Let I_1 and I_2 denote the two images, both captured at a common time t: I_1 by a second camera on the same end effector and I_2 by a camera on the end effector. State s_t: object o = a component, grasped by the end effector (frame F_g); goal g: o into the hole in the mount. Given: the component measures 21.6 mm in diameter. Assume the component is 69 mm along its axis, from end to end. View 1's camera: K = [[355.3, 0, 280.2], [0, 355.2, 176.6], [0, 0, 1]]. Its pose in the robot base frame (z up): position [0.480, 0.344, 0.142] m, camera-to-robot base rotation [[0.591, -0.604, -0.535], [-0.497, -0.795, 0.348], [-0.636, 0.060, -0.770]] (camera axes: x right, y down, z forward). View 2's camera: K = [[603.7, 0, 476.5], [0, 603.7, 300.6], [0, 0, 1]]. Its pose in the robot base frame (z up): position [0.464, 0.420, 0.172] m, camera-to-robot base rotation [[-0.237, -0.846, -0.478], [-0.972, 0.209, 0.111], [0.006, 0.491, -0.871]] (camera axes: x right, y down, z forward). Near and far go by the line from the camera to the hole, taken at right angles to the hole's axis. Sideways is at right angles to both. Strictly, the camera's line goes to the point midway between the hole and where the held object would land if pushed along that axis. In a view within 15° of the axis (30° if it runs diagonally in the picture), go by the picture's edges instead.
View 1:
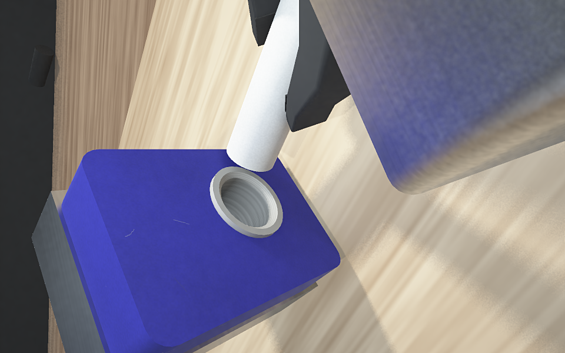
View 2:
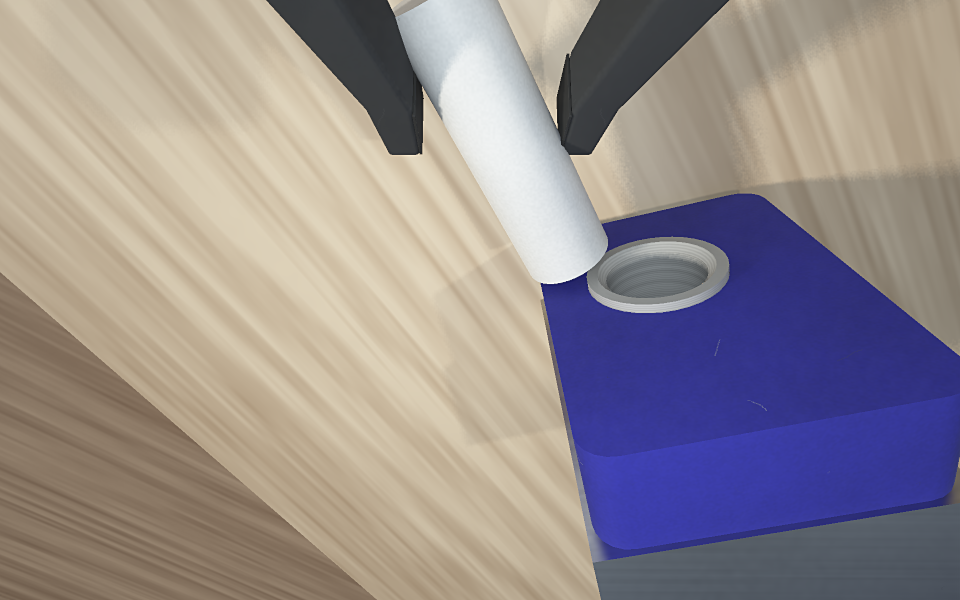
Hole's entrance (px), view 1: (249, 198)
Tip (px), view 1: (250, 156)
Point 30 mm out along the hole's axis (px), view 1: (296, 150)
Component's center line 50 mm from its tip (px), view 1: (296, 45)
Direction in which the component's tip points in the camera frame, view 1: [-0.37, 0.77, 0.52]
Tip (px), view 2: (567, 254)
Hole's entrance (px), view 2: (655, 267)
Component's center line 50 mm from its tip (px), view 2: (477, 79)
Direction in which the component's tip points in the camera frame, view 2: [0.47, 0.71, 0.53]
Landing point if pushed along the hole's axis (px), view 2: (569, 265)
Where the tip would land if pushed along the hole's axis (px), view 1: (246, 160)

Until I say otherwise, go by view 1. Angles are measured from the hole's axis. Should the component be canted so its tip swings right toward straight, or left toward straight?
Left

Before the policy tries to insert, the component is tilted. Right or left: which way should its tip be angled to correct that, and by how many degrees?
Left, 16 degrees

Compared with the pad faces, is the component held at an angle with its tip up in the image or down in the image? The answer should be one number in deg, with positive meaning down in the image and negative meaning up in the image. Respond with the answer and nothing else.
+28

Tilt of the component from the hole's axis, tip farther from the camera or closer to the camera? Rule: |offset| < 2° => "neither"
neither

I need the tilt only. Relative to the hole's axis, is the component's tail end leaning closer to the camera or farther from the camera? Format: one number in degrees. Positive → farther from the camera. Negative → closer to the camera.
+1

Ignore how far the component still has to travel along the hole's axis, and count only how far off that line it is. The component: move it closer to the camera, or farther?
Closer

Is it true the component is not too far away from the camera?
No

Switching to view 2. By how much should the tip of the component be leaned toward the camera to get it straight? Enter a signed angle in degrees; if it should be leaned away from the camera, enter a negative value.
9°

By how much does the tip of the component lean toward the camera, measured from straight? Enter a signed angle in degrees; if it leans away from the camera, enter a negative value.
-9°
